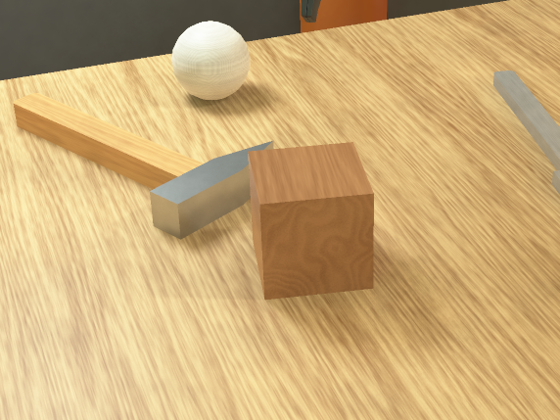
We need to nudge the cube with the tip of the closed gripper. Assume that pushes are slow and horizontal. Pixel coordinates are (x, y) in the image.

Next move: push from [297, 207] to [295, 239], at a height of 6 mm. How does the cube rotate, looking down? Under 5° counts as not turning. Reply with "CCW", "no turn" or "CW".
CCW
